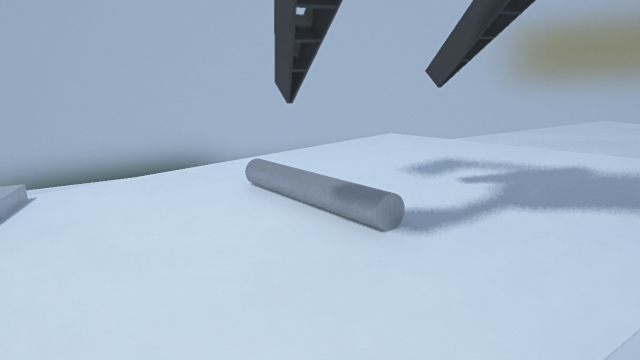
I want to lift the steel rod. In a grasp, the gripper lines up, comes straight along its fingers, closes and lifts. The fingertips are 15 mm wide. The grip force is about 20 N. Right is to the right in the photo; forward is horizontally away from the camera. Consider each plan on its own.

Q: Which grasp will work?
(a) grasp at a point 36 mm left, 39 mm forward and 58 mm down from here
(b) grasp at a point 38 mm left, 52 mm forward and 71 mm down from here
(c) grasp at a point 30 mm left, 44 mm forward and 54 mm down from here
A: (b)
